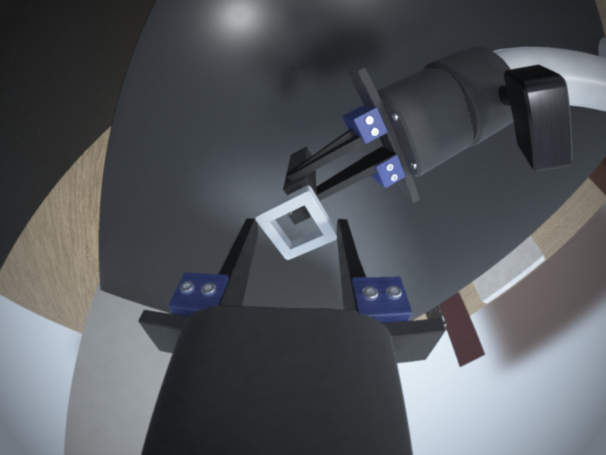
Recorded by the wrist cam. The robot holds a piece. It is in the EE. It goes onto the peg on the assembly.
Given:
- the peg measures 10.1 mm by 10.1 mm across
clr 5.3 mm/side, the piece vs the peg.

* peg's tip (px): [297, 215]
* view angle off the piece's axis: 32°
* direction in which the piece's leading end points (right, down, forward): [0.03, -0.55, 0.83]
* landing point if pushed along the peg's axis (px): [297, 219]
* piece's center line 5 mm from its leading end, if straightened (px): [297, 226]
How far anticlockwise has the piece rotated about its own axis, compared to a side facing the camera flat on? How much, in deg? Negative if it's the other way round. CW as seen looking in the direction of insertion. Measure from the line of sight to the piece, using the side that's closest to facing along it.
+34
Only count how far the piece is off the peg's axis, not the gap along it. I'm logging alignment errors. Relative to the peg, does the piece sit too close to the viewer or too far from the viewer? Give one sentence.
It sits too far from the viewer.
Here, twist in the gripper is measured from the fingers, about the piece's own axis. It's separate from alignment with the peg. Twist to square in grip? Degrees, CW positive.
+29°
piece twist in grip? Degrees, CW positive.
-29°
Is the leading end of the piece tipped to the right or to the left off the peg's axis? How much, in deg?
0°
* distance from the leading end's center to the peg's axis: 2 mm
